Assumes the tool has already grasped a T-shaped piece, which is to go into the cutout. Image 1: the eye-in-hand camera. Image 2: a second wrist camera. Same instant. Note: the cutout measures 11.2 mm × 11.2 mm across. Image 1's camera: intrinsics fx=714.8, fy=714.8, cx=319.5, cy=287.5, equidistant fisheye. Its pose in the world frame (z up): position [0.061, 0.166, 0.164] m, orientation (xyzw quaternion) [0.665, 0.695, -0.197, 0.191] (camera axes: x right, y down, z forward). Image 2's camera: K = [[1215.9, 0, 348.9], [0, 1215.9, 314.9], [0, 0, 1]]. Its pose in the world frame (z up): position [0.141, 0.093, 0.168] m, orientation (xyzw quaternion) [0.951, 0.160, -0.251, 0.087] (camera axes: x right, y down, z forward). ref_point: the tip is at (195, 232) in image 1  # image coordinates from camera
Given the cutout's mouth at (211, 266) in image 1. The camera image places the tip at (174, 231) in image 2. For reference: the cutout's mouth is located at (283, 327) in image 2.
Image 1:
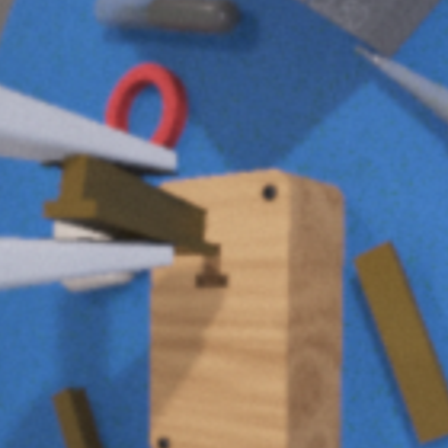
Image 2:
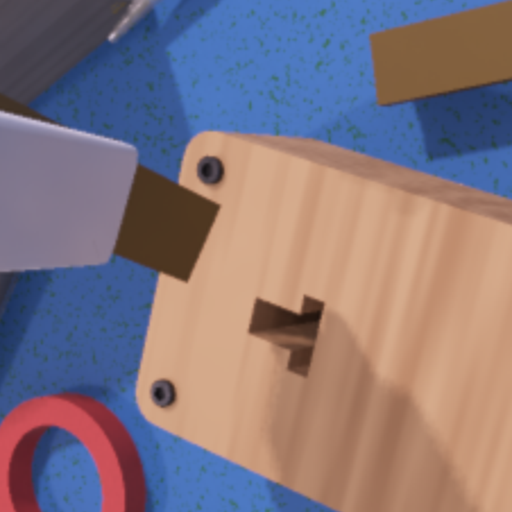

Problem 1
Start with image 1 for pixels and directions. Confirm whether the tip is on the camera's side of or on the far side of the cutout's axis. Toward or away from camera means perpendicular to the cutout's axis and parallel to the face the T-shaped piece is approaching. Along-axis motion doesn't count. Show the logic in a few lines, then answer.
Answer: Image 1: tip at (195, 232), cutout at (211, 266)
Image 2: tip at (174, 231), cutout at (283, 327)
Let g be the gap along the axis, d the offset away from image 1's camera, and s the offset downward in image 1
s ≈ -7.4 mm
In image 1 it looks 4.1 mm out along the axis: 0.65 g + 0.76 d + 0.02 s = 4.1
In image 2 it looks -14.2 mm across the axis (down is positive): 0.84 d + 0.54 s = -14.2
Solving: g = 20.7 mm, d = -12.1 mm
Final answer: Camera's side
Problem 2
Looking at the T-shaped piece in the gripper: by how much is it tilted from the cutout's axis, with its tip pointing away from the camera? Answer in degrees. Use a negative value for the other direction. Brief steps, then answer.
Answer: Tip at (195, 232)
30 mm back along its center line: (127, 206)
If it were straight, that would be at (91, 220)
The difference has a component of 28.9 px towards the camera
At about 3.47 px/mm, that's 28.9 / 3.47 = 8.3 mm
Its tail end leans asin(8.3 / 30) = 16° that way, so its tip points away from the camera
Final answer: 16
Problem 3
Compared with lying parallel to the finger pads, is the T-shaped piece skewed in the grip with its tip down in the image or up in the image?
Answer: Down
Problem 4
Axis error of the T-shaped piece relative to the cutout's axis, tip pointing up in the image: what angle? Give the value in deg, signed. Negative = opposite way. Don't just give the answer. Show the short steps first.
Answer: Tip at (195, 232)
30 mm back along its center line: (127, 206)
If it were straight, that would be at (91, 220)
The difference has a component of 16.0 px up in the image
At about 5.37 px/mm, that's 16.0 / 5.37 = 3.0 mm
Its tail end leans asin(3.0 / 30) = 6° that way, so its tip points down in the image
Final answer: -6
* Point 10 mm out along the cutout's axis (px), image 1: (185, 264)
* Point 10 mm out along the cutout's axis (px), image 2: (242, 334)
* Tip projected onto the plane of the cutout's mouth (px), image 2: (267, 227)
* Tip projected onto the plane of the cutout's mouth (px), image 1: (252, 239)
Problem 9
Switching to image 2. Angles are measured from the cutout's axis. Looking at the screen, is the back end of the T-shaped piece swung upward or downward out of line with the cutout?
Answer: upward
